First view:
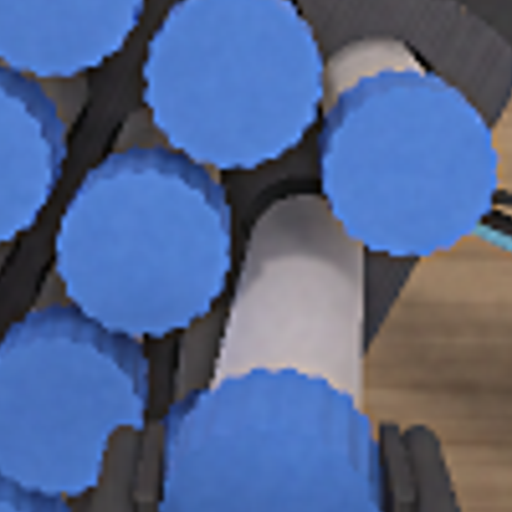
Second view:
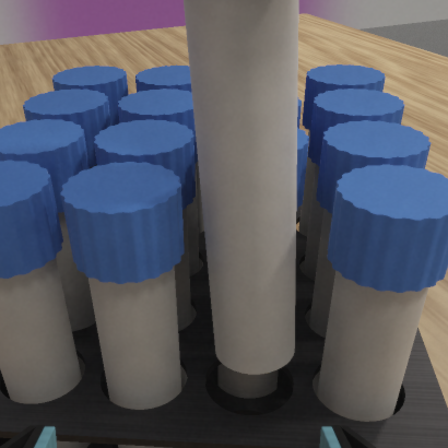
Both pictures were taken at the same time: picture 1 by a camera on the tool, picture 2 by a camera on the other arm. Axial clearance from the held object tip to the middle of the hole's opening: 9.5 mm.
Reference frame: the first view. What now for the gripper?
Swing the held object's back end 5° right, pivoting on its tip. Then guide it straight in.
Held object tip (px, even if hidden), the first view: (306, 247)
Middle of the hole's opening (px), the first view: (303, 238)
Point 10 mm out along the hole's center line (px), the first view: (305, 255)
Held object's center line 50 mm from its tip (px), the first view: (289, 369)
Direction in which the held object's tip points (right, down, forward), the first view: [0.08, -0.28, 0.96]
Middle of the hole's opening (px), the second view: (249, 381)
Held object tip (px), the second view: (254, 351)
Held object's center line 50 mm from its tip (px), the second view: (246, 134)
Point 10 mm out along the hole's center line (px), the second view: (250, 350)
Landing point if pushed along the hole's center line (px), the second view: (253, 380)
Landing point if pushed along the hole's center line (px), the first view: (304, 232)

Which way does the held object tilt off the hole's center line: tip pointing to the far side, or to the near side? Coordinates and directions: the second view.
Near side

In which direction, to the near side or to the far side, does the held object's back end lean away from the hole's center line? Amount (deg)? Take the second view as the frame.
Far side, 3°

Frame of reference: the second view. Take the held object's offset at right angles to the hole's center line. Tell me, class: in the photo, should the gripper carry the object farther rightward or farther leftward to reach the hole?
It should carry it farther leftward.

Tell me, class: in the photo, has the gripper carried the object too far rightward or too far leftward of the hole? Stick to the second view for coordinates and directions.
It has carried it too far rightward.
